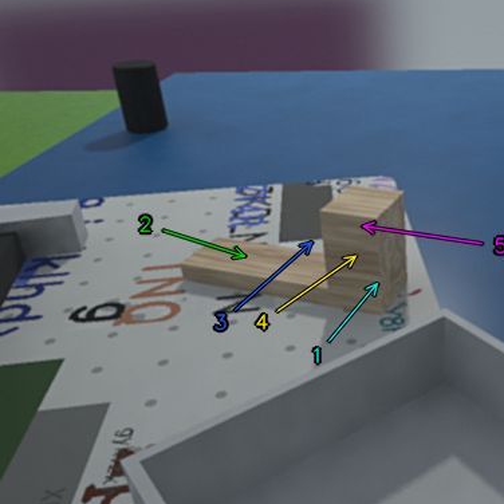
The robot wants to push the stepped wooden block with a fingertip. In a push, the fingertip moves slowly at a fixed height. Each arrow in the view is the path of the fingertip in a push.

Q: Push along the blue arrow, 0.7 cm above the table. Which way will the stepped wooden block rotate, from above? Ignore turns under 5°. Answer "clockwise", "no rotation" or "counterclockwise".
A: clockwise
